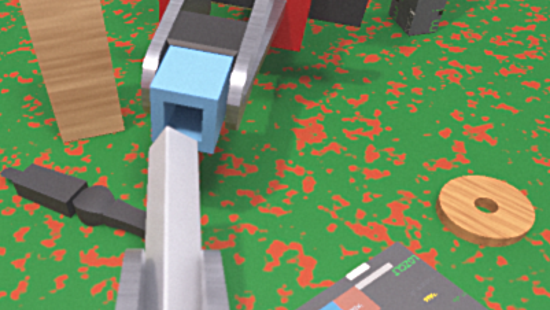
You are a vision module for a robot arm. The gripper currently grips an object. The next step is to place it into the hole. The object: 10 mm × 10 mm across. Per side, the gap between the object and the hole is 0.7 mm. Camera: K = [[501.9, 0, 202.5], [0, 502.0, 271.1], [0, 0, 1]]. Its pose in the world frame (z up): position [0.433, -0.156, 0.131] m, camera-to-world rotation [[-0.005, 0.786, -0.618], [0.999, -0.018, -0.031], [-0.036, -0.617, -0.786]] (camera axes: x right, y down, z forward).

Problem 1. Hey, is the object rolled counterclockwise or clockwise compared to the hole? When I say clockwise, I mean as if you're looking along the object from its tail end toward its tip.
clockwise
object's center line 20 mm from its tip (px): (173, 201)
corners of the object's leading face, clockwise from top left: (167, 125), (198, 141), (178, 164), (148, 149)
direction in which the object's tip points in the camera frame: [-0.03, -0.83, 0.55]
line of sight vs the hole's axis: 40°
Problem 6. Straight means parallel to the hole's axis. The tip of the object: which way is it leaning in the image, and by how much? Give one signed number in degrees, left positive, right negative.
15°
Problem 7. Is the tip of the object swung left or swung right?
It's swung left.
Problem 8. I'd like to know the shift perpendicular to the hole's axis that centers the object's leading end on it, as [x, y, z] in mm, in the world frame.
[0.0, 0.0, 0.0]
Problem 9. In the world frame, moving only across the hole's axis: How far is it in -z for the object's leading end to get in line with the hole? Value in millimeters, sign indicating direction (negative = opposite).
0.0
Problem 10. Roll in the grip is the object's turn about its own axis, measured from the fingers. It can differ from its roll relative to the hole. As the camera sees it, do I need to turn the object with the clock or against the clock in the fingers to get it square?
against
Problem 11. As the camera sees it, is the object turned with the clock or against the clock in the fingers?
with
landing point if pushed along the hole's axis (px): (182, 122)
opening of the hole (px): (182, 121)
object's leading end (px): (173, 145)
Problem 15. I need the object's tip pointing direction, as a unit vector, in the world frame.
[-1.00, -0.03, 0.08]
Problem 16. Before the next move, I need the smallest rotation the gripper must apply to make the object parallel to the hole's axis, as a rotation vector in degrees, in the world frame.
[-1, -3, -15]
